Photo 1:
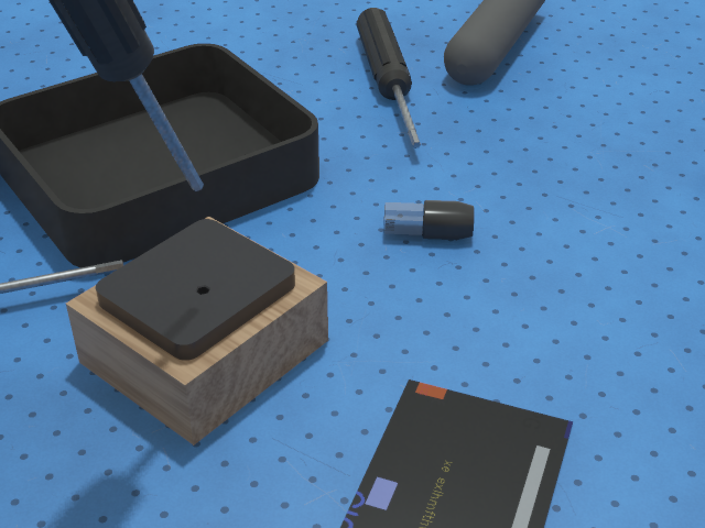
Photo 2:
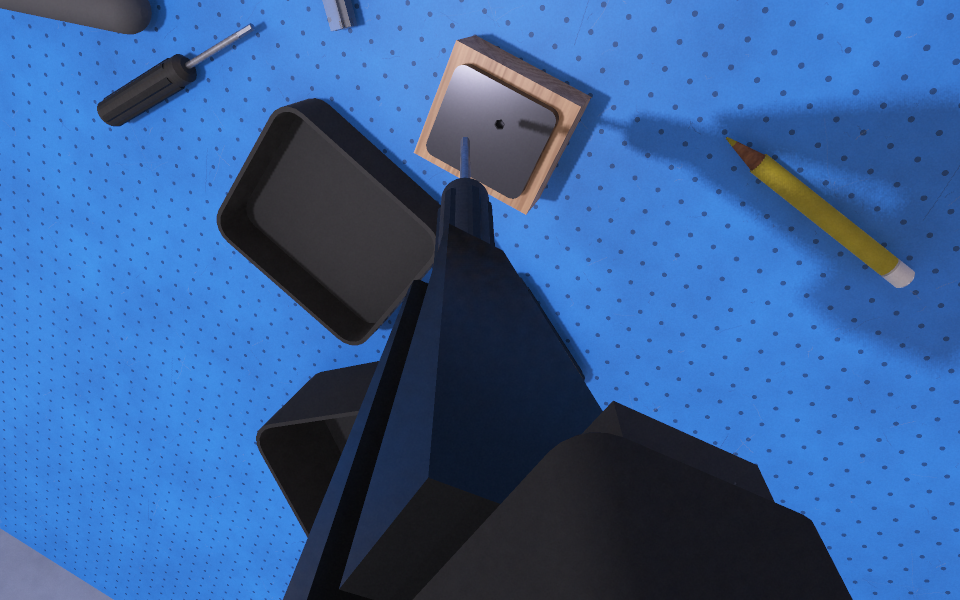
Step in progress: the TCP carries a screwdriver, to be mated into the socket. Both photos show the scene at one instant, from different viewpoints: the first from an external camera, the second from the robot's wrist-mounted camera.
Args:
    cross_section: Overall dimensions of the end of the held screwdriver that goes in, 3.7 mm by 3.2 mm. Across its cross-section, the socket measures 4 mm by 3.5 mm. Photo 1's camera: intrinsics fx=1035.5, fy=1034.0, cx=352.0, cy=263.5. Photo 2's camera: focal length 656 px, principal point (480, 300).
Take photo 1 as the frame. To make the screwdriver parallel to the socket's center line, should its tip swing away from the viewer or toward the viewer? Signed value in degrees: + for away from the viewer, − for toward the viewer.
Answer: -14
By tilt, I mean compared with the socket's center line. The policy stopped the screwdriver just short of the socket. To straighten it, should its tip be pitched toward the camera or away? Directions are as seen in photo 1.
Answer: Its tip should be pitched toward the camera.
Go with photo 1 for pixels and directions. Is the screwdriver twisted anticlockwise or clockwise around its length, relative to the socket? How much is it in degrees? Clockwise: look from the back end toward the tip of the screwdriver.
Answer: Can't tell exactly from this view: probably between 30° clockwise and 0°. A closer look or another angle would help.
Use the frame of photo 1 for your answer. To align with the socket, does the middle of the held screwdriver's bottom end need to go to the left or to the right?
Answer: Left
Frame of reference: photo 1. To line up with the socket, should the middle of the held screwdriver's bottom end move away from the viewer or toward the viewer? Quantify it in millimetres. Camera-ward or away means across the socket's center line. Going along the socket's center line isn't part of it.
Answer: Toward, 2.0 mm
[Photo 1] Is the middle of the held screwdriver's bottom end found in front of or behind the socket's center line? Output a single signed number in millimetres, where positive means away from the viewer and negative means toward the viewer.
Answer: 2.0
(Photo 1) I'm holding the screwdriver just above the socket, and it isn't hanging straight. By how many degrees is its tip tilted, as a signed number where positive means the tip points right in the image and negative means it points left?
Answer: 16°
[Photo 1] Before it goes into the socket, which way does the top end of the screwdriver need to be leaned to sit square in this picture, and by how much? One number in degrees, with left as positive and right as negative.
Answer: -16°
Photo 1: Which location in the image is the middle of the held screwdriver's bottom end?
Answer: (198, 187)
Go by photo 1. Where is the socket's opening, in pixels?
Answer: (202, 289)
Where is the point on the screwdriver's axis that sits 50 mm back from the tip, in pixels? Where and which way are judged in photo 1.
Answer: (129, 66)
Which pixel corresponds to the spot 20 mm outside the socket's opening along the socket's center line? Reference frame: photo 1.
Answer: (196, 239)
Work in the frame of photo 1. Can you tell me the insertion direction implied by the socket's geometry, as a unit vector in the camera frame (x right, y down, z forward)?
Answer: [0.00, 0.78, 0.62]
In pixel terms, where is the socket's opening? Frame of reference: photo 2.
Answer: (499, 124)
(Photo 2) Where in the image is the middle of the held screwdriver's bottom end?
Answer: (465, 140)
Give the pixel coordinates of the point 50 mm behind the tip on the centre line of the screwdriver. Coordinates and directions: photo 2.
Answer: (465, 196)
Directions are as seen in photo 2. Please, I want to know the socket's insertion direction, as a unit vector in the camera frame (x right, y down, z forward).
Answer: [0.32, -0.43, 0.85]
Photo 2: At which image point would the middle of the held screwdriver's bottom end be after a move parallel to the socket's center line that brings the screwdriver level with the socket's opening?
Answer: (493, 121)
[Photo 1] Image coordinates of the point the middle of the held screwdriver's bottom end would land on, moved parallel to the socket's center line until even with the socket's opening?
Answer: (209, 285)
